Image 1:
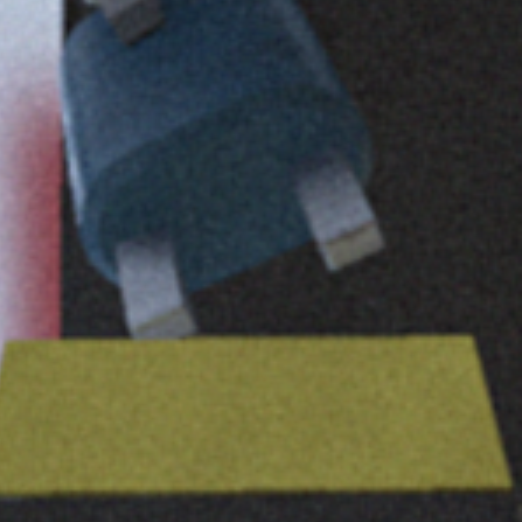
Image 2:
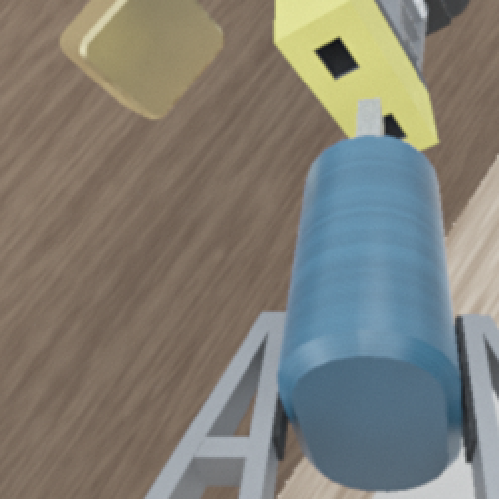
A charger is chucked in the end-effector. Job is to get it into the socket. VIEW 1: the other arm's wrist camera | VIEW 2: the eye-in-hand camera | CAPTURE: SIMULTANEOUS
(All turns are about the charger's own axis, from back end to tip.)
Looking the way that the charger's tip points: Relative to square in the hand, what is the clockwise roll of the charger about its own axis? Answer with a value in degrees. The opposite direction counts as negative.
-7
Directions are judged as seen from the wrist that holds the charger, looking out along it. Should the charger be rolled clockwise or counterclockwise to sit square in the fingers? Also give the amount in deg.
7 deg clockwise
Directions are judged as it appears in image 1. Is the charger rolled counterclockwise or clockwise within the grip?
clockwise
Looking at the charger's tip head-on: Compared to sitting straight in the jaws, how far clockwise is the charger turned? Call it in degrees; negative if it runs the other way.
7
